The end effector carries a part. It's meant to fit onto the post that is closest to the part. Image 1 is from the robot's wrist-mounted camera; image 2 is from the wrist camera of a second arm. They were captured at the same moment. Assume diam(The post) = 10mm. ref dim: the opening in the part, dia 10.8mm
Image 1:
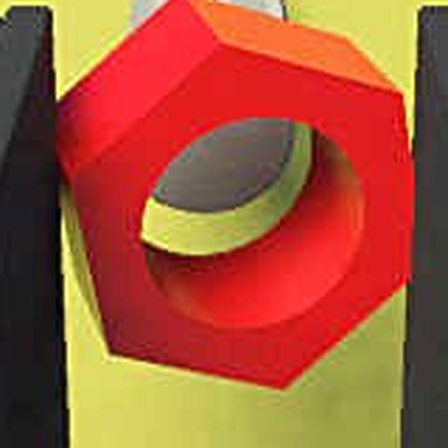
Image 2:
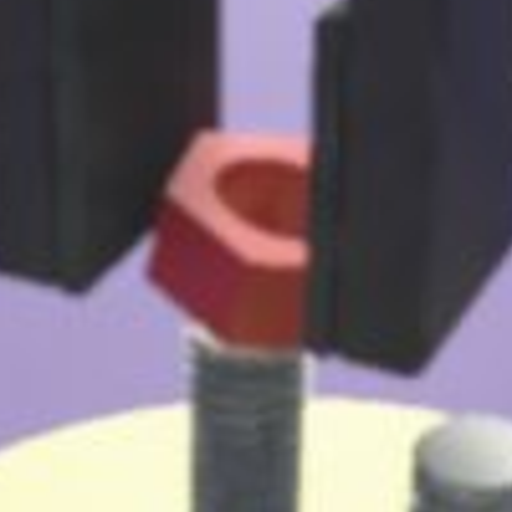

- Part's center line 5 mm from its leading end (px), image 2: (271, 234)
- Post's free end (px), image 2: (250, 325)
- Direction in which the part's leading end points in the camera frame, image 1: [-0.26, -0.42, 0.87]
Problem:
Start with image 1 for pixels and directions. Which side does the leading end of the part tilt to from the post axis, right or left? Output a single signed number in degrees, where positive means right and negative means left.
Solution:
-15
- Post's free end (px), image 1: (204, 132)
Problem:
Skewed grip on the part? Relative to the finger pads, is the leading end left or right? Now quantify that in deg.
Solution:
Left, 15°
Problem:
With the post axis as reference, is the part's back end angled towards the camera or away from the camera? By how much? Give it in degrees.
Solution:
Away, 1°
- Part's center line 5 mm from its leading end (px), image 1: (235, 196)
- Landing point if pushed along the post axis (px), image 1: (210, 132)
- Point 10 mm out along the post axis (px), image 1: (200, 205)
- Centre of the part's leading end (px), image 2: (255, 284)
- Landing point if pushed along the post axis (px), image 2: (254, 326)
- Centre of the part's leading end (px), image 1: (209, 157)
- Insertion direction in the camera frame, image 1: [0.00, -0.41, 0.91]
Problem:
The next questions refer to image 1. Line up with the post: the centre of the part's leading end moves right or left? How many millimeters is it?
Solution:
Left, 0.3 mm
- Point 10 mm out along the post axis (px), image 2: (252, 212)
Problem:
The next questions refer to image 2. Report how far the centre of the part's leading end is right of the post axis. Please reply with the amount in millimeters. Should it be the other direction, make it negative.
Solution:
0.3
